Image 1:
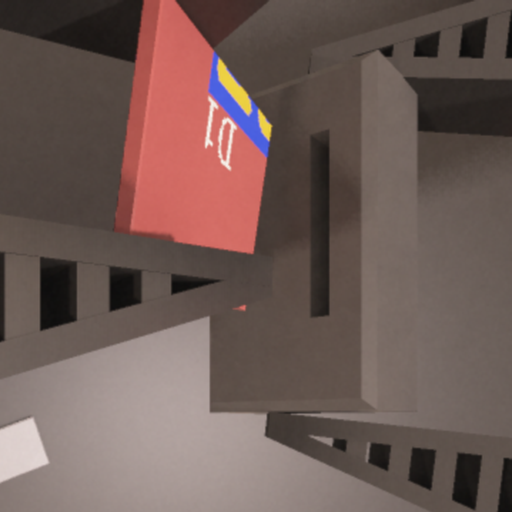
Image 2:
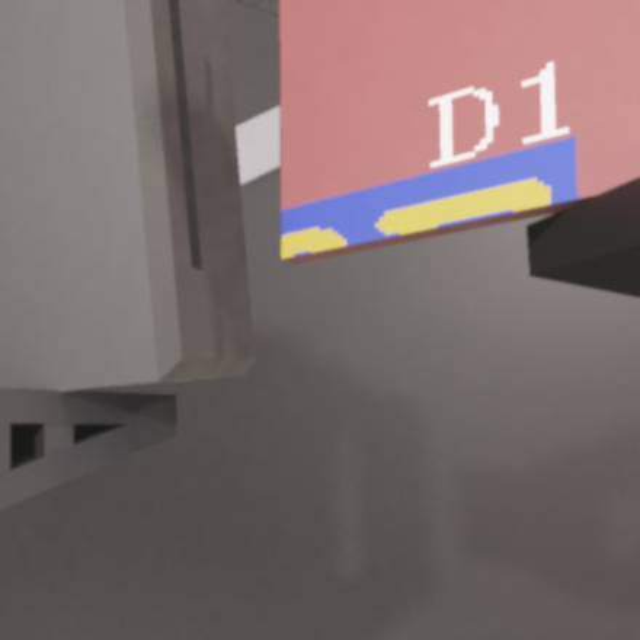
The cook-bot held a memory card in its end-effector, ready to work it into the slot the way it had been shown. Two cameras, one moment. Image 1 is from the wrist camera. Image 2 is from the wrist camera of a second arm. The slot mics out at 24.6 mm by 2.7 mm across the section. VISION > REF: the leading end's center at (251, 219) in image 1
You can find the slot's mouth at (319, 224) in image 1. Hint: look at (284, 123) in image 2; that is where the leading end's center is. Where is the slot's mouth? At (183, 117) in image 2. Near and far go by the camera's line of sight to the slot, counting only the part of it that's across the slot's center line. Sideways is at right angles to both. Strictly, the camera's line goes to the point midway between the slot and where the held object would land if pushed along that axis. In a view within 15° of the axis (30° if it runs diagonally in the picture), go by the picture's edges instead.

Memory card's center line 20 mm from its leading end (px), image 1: (189, 167)
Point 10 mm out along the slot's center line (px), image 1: (282, 206)
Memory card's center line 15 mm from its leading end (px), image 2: (485, 56)
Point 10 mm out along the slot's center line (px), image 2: (311, 80)
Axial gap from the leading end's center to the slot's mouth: 6.7 mm
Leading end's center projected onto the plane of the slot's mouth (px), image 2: (207, 143)
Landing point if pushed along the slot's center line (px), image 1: (276, 230)
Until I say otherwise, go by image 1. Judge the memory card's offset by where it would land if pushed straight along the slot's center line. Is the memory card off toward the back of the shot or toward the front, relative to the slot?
Toward the back
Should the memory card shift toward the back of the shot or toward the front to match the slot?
Toward the front
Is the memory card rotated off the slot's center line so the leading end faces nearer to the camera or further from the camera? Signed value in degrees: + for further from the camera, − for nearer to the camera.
11
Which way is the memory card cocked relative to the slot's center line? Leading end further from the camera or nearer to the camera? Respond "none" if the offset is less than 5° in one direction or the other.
Further
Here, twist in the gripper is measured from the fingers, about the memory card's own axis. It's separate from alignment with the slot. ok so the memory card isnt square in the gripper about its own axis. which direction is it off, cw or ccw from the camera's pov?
cw
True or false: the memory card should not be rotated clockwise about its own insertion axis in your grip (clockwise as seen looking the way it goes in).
True
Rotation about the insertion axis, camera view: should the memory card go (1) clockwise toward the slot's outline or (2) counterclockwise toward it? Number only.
2
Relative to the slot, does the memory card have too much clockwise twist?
Yes.
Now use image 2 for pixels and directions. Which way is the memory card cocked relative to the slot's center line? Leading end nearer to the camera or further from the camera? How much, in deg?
Further, 12°
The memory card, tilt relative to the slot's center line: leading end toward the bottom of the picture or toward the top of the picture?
Down
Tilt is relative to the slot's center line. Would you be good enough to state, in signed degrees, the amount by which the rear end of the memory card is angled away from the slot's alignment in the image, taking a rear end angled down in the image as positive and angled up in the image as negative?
-4°
